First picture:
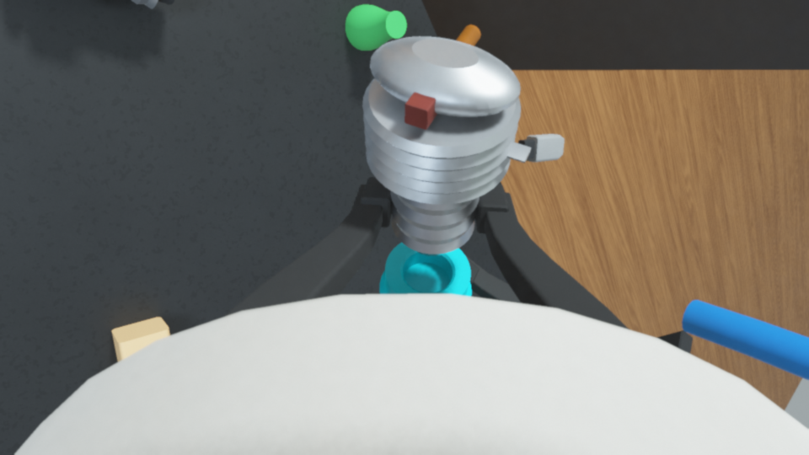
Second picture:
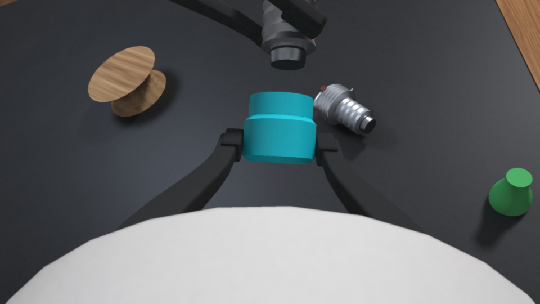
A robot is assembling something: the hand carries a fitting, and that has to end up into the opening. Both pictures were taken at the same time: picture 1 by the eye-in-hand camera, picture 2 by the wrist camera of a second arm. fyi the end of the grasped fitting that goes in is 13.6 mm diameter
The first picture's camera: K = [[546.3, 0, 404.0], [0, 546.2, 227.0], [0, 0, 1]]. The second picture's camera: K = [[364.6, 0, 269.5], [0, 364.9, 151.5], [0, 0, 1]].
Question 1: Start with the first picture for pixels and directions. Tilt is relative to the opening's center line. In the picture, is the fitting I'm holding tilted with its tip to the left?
No

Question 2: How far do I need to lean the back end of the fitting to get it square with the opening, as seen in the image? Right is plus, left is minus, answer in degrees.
2°

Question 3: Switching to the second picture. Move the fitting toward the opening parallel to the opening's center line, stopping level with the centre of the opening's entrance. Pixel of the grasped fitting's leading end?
(285, 99)

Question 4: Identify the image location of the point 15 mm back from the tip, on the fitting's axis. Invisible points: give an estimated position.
(289, 26)

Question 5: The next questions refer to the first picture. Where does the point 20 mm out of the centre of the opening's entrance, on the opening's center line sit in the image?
(434, 225)

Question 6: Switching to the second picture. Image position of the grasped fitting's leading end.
(287, 65)

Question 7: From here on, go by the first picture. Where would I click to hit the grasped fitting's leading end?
(431, 236)

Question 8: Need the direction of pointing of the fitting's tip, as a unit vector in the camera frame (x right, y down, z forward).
[-0.01, 0.62, 0.78]

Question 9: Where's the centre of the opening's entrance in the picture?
(427, 270)

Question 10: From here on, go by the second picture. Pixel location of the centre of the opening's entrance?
(281, 98)

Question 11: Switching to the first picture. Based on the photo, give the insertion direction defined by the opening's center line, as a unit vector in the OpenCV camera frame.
[-0.04, 0.62, 0.78]

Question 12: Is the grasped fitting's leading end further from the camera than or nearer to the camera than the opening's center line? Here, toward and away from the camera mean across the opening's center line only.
Further

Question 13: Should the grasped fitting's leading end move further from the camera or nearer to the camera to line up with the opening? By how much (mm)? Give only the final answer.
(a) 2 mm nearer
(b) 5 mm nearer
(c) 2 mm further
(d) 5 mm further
a

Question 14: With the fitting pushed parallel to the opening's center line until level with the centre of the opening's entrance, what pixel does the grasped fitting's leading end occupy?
(428, 264)

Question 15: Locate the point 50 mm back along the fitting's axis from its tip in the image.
(443, 75)

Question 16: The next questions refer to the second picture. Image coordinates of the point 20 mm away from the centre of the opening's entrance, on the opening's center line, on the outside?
(284, 46)

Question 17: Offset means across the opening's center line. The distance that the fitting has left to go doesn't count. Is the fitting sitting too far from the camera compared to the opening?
Yes

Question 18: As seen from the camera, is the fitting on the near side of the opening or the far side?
far

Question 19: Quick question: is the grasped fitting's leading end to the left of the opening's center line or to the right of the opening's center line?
Right

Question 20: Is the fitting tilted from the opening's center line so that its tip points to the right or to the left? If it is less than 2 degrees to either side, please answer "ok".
ok

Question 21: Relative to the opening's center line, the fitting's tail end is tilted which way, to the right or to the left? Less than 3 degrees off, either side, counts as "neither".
neither

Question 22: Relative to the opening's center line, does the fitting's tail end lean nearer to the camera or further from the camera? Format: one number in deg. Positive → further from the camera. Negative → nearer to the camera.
2
